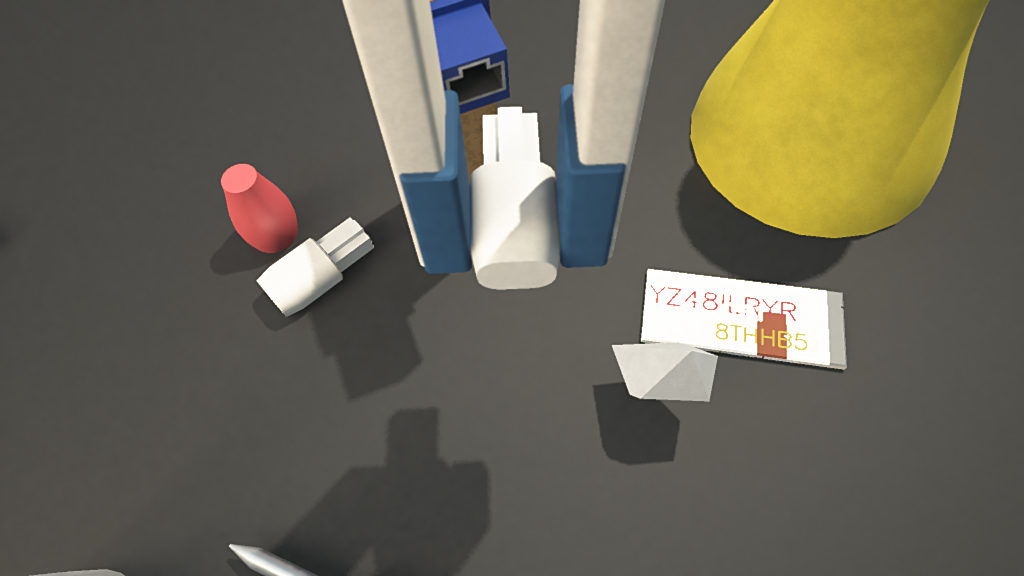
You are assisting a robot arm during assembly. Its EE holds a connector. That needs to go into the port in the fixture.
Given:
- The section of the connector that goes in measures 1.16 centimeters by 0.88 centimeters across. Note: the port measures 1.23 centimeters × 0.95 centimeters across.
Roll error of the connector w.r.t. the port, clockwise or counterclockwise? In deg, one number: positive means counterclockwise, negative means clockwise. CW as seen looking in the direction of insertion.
-1
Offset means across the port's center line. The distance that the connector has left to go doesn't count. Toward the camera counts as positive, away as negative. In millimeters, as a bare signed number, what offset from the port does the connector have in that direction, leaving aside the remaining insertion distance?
-2.7
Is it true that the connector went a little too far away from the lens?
Yes
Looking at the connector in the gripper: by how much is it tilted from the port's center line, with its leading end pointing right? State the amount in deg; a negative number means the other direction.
19
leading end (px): (510, 123)
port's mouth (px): (476, 84)
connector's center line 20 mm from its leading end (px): (513, 198)
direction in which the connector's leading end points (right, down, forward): [-0.03, -0.89, 0.46]
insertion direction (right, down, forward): [-0.36, -0.82, 0.45]
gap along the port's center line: 12.1 mm
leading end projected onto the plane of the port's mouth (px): (490, 86)
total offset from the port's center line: 3.8 mm
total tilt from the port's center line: 20 degrees
